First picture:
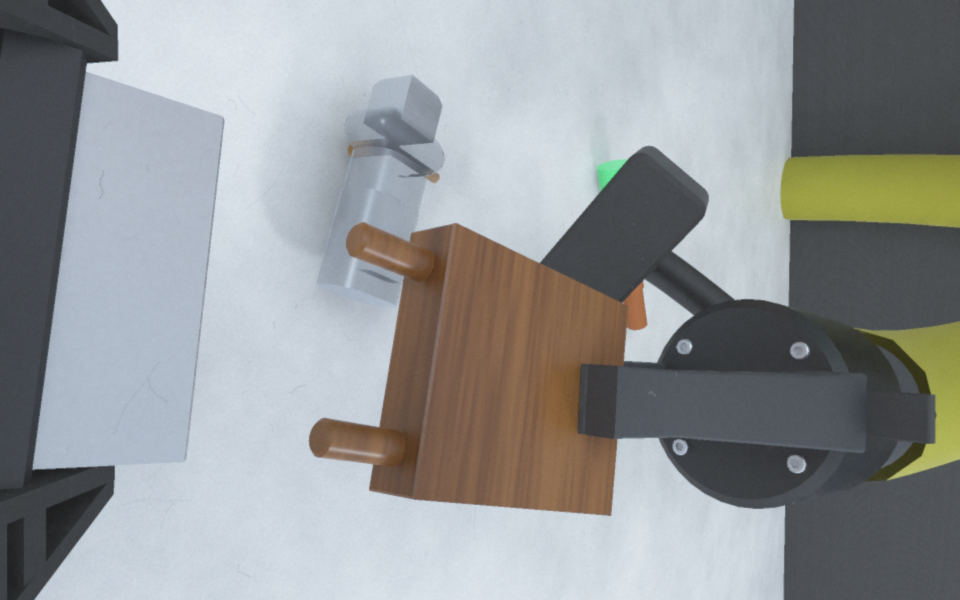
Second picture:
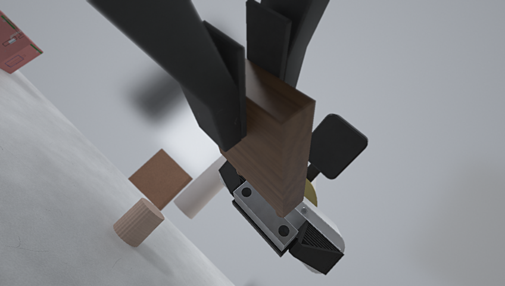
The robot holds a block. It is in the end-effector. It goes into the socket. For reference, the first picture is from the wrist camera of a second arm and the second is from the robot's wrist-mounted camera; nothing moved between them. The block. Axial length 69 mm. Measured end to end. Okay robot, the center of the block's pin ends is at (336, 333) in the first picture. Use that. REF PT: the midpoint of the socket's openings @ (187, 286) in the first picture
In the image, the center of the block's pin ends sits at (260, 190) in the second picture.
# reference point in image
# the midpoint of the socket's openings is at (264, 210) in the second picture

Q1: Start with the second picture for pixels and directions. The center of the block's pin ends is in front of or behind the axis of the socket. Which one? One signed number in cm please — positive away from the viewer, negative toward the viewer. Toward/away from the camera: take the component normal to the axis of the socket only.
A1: +0.29
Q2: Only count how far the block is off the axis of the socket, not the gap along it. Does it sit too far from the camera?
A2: Yes.
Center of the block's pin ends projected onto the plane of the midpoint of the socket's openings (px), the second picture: (259, 205)
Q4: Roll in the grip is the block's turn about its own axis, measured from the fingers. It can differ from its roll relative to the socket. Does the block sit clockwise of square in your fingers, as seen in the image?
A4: Yes
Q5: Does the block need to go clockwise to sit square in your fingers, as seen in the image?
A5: No
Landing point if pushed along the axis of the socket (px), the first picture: (184, 318)
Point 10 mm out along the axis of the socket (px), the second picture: (264, 204)
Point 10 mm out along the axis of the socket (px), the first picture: (261, 296)
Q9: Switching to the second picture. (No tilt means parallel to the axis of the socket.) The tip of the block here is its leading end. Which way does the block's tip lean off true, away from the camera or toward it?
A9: Toward
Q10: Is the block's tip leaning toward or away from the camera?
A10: It's leaning toward the camera.
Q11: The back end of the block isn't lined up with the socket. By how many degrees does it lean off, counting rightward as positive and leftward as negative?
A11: -6°
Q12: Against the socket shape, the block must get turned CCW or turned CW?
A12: CCW
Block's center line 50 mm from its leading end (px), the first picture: (544, 391)
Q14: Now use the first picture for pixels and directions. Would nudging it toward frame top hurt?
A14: No
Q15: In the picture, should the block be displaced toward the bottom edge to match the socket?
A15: No
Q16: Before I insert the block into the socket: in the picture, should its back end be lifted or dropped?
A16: Lifted
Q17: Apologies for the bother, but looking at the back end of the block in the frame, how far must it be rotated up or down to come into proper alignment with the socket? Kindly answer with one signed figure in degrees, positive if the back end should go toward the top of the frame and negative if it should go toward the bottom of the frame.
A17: +8°
